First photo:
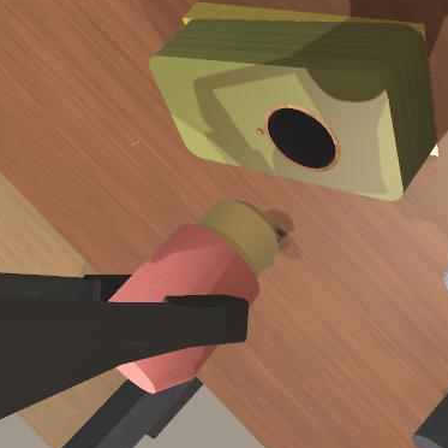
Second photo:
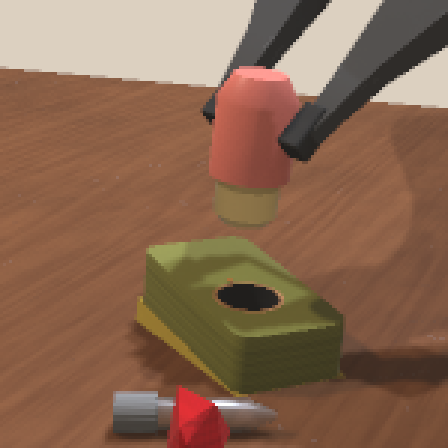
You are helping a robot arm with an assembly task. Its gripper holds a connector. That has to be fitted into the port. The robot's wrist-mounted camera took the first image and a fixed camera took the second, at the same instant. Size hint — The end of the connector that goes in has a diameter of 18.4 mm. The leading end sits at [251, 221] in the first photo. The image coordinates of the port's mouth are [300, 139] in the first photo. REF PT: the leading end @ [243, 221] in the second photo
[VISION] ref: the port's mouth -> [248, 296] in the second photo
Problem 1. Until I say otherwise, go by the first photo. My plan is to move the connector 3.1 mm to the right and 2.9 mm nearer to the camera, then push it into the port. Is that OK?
No. That move goes the wrong way. Tilt the connector's tail end 2 deg to the right, pivoting on its leading end. Shift the connector 3.1 mm to the left and 2.9 mm nearer to the camera. Then slide it straight in.
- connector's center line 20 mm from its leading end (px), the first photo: [198, 282]
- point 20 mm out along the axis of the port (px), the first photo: [255, 194]
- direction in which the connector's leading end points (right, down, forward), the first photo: [0.63, -0.66, 0.41]
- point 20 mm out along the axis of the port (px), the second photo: [254, 233]
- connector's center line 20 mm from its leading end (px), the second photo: [251, 155]
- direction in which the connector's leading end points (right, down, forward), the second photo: [-0.12, 0.96, 0.25]
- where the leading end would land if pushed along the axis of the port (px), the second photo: [236, 299]
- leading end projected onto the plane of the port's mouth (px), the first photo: [306, 152]
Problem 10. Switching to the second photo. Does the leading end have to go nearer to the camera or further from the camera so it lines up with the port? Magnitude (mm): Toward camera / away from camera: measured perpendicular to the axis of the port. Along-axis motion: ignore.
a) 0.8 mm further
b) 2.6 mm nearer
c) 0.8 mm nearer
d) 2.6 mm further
d
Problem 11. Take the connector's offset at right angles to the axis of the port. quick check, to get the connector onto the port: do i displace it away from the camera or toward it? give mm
away from the camera, 2.6 mm
